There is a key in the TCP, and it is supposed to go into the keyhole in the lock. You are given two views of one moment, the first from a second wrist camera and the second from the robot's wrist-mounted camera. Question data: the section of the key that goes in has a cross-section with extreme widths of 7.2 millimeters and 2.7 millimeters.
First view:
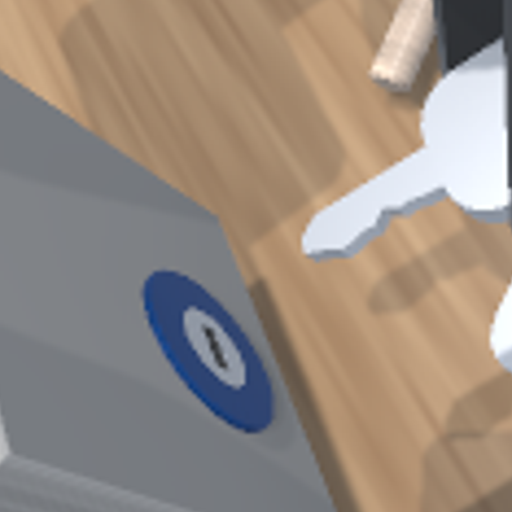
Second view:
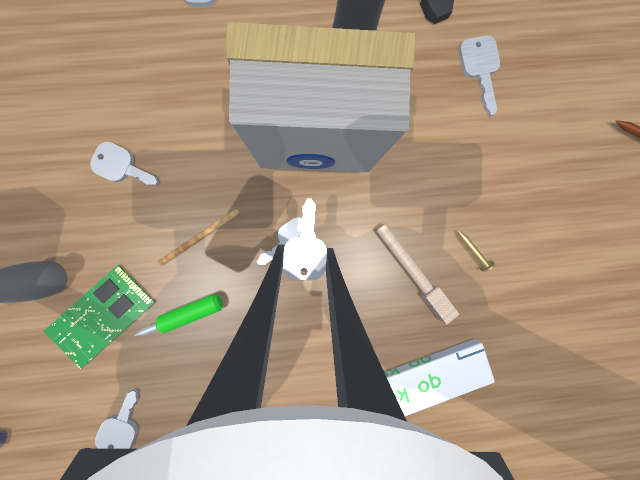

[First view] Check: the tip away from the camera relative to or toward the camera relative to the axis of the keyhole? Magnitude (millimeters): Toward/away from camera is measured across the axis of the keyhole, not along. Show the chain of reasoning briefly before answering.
The first view: tip at x=308, y=251, keyhole at x=215, y=348
The second view: tip at x=309, y=198, keyhole at x=310, y=163
Let g be the gap along the axis, d the offset away from the first view's camera, and s the offset downward in the first view
s ≈ -3.4 mm
In the first view it looks 17.5 mm out along the axis: 0.93 g + 0.37 d = 17.5
In the second view it looks -0.5 mm across the axis (right is positive): 0.6 d - 0.8 s = -0.5
Solving: g = 21.0 mm, d = -5.4 mm
So: Toward, 5.4 mm

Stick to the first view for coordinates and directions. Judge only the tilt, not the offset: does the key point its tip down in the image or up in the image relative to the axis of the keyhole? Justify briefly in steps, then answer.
Tip at x=308, y=251
20 mm back along its center line: x=434, y=174
If it were straight, that would be at x=429, y=166
The difference has a component of 9.4 px down in the image
At about 7.82 px/mm, that's 9.4 / 7.82 = 1.2 mm
Its tail end leans asin(1.2 / 20) = 3° that way, so its tip points up in the image
So: Up
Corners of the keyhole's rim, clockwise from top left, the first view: x=201, y=324, x=213, y=330, x=229, y=372, x=216, y=365
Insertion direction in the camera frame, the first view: [-0.81, 0.52, 0.27]
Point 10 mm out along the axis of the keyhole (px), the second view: x=310, y=180
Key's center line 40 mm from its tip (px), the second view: x=303, y=272
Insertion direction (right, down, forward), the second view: [0.02, -1.00, 0.00]
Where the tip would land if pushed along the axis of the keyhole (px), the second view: x=310, y=159
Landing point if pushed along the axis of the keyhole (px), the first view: x=188, y=336
